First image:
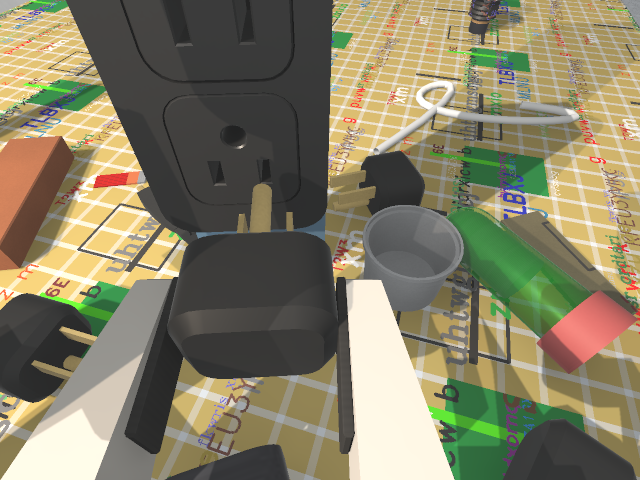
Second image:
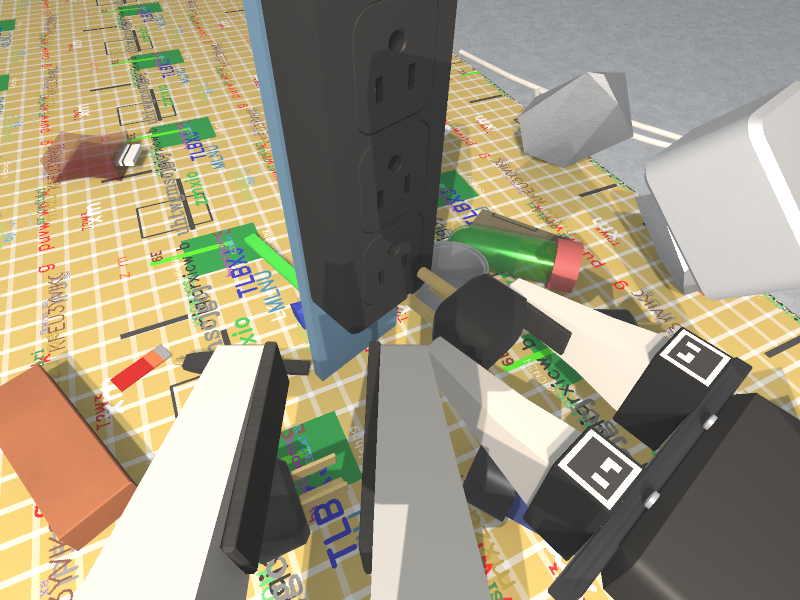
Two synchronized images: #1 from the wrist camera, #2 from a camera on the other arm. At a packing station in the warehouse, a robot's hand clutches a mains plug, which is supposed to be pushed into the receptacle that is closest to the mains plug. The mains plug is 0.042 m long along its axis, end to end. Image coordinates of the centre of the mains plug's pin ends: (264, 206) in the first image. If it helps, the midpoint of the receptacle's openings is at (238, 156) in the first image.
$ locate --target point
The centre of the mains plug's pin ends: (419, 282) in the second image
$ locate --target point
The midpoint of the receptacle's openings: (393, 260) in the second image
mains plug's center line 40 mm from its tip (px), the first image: (257, 349)
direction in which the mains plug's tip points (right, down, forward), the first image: [-0.06, -0.76, 0.64]
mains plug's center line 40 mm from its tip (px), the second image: (500, 339)
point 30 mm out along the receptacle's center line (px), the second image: (453, 302)
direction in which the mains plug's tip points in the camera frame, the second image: [-0.71, -0.54, 0.46]
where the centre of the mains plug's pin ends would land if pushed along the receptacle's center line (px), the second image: (404, 271)
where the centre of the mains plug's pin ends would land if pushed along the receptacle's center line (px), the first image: (266, 185)

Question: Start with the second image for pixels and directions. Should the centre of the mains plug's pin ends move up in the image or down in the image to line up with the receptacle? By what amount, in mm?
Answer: up, 1 mm

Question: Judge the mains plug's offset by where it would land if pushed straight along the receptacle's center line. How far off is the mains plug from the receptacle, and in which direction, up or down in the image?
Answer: 1 mm down

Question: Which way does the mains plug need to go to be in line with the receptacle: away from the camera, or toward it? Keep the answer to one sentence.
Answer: It needs to go toward the camera.
